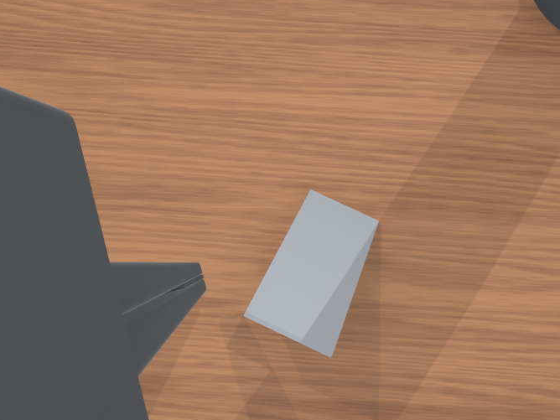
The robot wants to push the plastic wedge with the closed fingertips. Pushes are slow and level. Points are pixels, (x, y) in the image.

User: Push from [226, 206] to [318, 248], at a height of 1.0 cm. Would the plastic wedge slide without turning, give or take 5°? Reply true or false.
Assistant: false

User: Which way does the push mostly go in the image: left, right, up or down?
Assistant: right
